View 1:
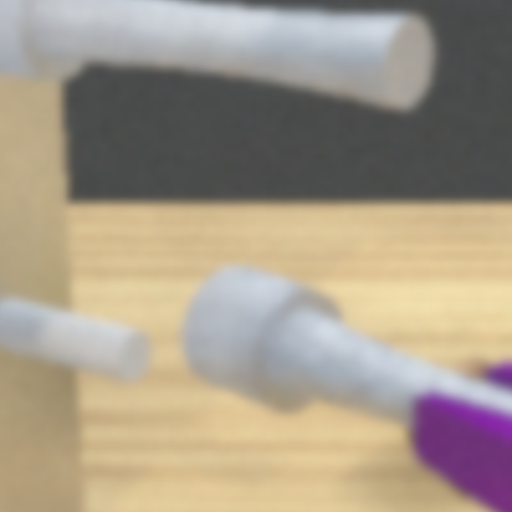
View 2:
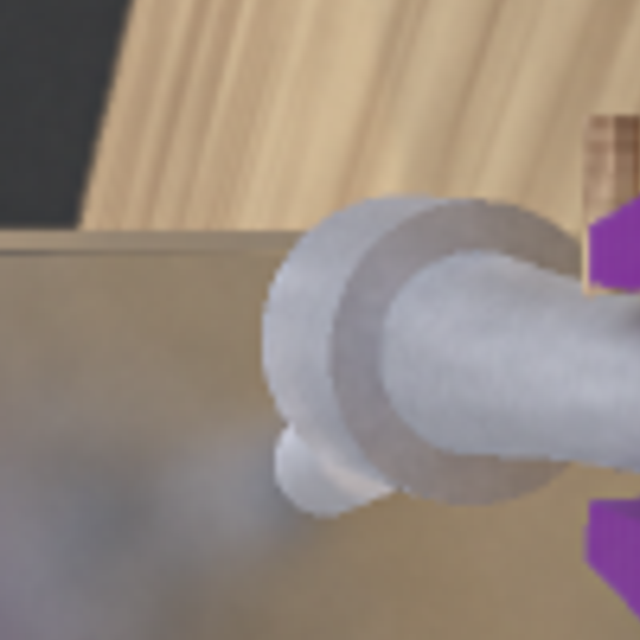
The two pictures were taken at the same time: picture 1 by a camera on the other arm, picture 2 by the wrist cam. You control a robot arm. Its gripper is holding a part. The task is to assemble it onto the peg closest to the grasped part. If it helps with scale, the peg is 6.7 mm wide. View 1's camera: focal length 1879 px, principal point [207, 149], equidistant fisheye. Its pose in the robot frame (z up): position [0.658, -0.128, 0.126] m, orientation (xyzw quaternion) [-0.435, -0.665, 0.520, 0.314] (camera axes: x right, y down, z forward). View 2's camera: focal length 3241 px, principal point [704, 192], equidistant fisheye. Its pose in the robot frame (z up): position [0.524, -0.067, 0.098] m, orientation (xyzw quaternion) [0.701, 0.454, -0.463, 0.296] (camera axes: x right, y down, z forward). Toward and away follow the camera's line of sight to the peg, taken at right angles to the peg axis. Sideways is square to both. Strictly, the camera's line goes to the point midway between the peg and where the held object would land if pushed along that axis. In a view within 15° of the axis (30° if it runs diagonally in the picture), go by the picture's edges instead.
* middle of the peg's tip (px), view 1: [135, 356]
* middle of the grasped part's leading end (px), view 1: [228, 325]
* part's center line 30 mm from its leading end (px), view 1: [402, 390]
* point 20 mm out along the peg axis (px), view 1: [263, 388]
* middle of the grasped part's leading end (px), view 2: [397, 338]
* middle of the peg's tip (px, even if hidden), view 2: [433, 410]
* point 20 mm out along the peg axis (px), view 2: [553, 351]
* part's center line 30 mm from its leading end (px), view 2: [601, 377]
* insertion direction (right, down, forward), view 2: [-0.39, 0.22, 0.90]
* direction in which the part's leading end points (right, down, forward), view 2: [-0.39, -0.02, 0.92]
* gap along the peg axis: 0.014 m
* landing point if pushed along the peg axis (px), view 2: [326, 379]
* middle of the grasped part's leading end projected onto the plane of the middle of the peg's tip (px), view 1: [142, 305]
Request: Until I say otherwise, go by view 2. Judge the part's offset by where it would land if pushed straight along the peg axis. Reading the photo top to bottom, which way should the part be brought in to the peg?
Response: Toward the bottom
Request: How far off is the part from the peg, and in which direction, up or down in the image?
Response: 4 mm up
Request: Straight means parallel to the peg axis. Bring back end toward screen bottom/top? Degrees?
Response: Toward screen top, 12°
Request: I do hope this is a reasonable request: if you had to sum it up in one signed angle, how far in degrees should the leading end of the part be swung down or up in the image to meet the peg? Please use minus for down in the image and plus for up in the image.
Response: -12°
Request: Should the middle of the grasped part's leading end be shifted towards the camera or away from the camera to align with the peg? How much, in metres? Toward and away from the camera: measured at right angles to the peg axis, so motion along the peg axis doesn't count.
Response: away, 0.005 m
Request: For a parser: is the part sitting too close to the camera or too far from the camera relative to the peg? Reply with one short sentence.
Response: It is too close to the camera.
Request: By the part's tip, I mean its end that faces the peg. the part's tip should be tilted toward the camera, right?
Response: yes
